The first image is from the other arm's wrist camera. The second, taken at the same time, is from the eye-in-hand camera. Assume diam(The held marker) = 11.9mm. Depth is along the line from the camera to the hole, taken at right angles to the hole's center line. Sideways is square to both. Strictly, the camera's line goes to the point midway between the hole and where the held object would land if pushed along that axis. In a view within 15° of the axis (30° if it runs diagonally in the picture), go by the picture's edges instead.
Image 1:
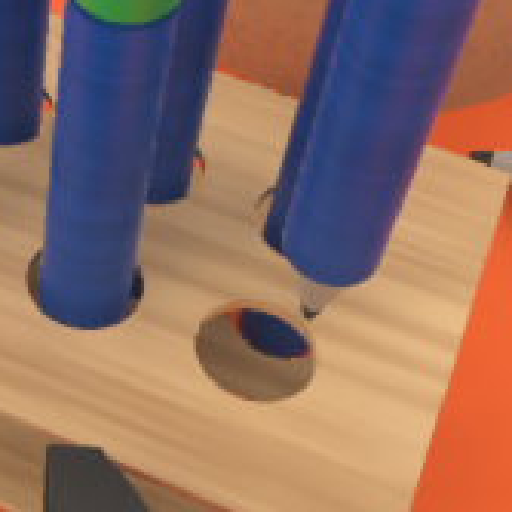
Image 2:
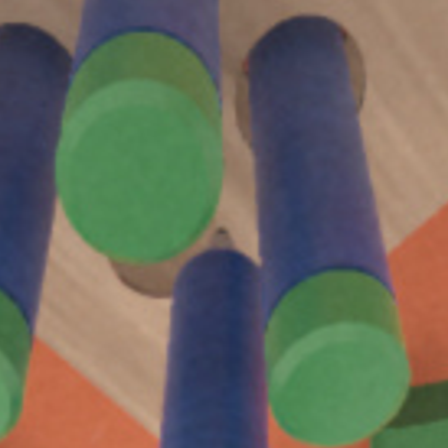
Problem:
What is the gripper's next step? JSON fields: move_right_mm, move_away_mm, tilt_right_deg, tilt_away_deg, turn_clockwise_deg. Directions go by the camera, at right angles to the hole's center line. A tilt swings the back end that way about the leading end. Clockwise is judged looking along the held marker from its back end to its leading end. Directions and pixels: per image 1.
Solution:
{"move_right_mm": -4.9, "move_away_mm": -6.8, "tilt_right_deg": 0, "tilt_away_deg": 2, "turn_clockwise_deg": 0}
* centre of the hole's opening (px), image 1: [256, 349]
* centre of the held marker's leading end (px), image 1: [308, 316]
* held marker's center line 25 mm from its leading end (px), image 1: [349, 191]
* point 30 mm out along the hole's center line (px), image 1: [304, 191]
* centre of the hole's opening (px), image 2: [161, 242]
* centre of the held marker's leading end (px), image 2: [221, 232]
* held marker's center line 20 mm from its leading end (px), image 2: [218, 321]
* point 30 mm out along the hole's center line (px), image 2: [155, 375]
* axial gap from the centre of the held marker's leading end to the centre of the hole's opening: 1.2 mm
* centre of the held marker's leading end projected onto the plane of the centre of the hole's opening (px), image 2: [221, 227]
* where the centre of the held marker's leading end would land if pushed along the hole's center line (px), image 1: [306, 322]
